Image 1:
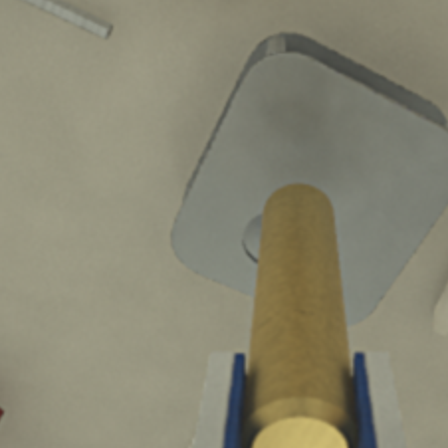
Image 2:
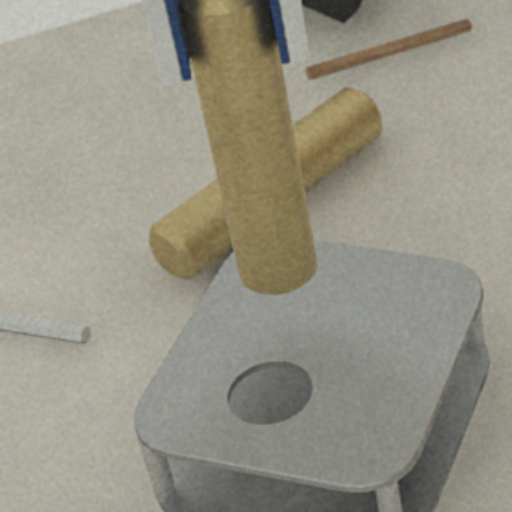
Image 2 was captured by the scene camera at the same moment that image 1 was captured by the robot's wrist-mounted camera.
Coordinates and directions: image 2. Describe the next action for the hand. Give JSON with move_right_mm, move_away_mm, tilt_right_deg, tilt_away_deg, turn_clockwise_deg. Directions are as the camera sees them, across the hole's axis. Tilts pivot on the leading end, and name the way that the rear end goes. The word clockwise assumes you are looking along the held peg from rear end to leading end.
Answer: {"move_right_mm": -7.7, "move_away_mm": -18.3, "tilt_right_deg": 0, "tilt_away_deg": 0, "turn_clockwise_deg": 0}
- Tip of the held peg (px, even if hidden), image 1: (298, 212)
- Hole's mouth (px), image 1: (275, 240)
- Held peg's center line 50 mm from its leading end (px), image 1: (299, 332)
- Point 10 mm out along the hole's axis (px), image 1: (274, 258)
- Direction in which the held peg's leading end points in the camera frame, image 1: [0.00, -0.47, 0.88]
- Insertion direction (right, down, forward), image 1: [0.00, -0.47, 0.88]
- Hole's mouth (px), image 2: (270, 392)
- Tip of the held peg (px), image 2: (279, 273)
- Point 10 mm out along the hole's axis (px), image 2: (263, 361)
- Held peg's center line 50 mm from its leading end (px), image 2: (244, 99)
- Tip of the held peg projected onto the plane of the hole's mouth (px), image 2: (291, 330)
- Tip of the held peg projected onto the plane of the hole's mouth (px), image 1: (298, 182)
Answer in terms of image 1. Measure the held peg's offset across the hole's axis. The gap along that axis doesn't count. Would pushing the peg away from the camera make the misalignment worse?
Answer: No
